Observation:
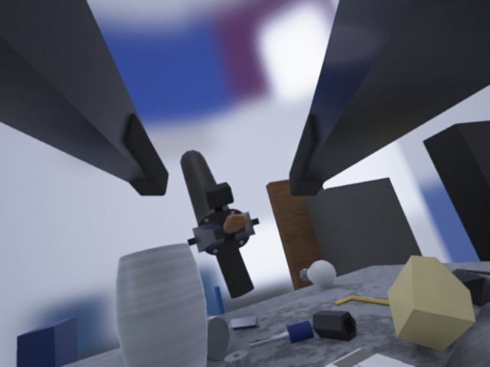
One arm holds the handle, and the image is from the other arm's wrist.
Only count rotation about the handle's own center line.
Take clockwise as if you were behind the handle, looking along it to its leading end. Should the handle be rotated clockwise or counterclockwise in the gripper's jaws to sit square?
Clockwise
